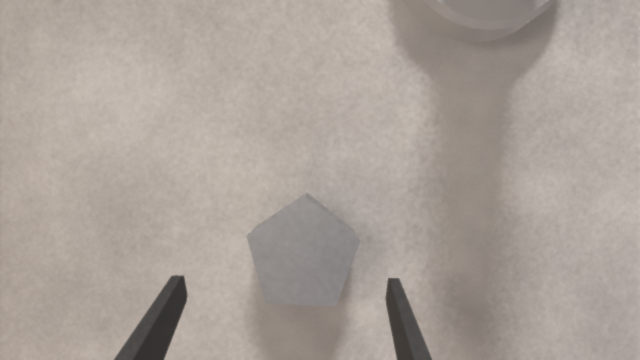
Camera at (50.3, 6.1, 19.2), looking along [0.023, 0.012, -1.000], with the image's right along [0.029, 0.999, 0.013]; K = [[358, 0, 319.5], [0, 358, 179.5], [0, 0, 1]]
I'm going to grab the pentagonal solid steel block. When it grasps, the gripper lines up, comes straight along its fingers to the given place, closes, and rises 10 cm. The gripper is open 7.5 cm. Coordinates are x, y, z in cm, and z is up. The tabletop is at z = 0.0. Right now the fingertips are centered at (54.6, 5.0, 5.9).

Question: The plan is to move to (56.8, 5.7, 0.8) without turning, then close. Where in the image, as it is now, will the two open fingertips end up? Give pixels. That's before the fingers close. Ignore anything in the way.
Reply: (237, 296) and (381, 298)

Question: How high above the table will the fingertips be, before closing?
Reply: 0.8 cm

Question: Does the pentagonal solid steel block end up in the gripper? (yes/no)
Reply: no
